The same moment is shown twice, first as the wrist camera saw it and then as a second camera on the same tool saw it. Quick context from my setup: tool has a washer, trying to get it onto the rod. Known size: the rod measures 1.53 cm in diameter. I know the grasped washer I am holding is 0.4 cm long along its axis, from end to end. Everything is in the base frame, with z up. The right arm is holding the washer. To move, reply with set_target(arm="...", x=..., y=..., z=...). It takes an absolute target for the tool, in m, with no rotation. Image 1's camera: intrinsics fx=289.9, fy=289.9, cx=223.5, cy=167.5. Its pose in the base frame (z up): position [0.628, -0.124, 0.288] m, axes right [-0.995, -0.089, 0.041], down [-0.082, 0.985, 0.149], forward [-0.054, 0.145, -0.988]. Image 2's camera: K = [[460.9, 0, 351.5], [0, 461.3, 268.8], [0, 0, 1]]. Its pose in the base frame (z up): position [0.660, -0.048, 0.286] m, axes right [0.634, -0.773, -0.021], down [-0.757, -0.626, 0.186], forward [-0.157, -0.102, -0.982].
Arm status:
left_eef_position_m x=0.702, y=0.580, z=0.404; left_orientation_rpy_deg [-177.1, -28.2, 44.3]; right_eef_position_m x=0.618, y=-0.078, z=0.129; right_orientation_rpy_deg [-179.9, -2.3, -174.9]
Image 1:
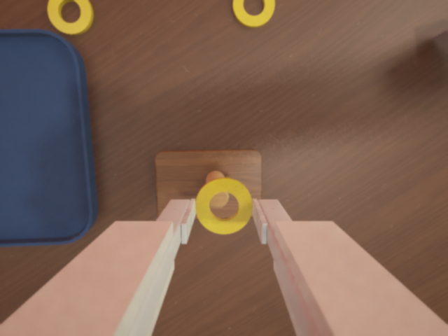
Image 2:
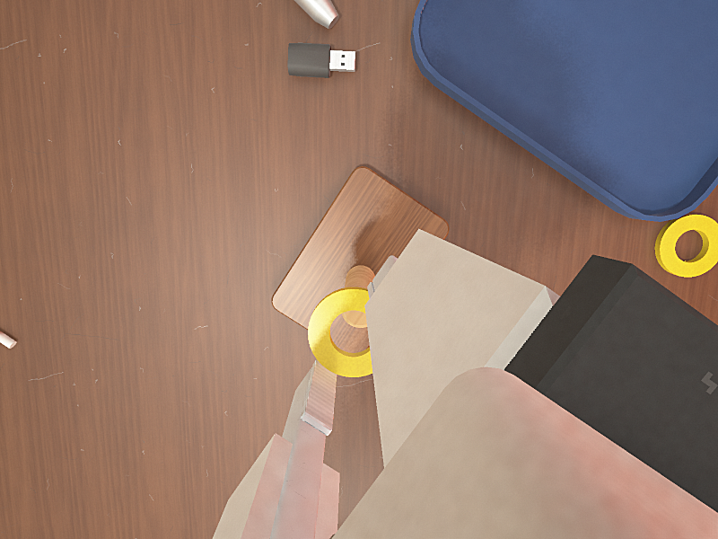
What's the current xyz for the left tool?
x=0.702, y=0.580, z=0.404

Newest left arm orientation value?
[-177.1, -28.2, 44.3]

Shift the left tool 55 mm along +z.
set_target(arm="left", x=0.702, y=0.580, z=0.459)

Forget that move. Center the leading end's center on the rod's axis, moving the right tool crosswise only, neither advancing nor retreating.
set_target(arm="right", x=0.622, y=-0.078, z=0.129)
